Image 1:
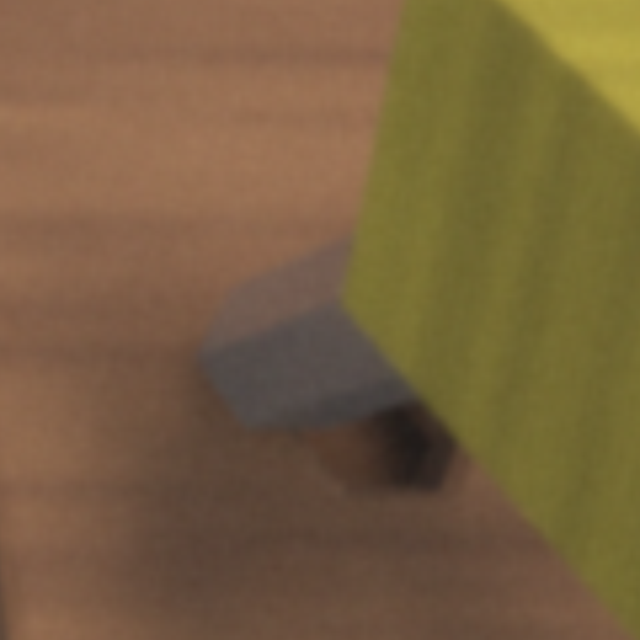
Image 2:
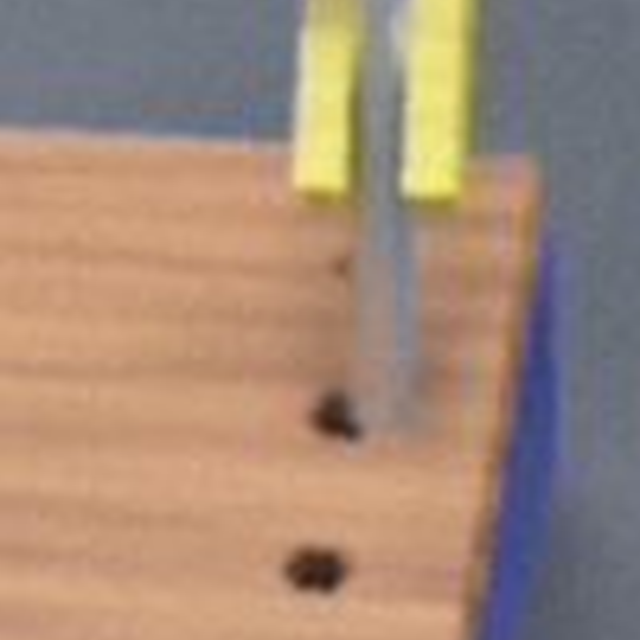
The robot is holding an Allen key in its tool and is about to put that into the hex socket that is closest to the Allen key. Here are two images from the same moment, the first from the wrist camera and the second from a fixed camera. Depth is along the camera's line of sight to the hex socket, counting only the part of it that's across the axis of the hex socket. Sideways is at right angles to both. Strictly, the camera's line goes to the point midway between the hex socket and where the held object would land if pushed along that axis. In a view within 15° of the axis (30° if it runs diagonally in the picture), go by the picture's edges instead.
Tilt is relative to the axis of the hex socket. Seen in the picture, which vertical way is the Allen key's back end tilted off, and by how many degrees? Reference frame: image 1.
Down, 7°

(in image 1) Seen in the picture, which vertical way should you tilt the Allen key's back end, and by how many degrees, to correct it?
Up, 7°

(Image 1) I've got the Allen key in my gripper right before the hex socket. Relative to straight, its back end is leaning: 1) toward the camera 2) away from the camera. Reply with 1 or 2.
1

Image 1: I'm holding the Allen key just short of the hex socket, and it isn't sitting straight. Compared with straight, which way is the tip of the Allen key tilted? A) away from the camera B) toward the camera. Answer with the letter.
A

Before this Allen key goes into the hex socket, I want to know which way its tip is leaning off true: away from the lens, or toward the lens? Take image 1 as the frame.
Away from the lens

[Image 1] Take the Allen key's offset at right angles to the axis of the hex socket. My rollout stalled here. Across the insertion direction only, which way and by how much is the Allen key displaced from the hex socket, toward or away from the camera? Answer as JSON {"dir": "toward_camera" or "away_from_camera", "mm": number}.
{"dir": "toward_camera", "mm": 2}

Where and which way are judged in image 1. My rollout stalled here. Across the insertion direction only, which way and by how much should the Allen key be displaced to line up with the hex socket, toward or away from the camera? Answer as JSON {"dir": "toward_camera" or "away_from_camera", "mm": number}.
{"dir": "away_from_camera", "mm": 2}

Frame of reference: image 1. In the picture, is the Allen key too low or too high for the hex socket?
It's too high in the picture.
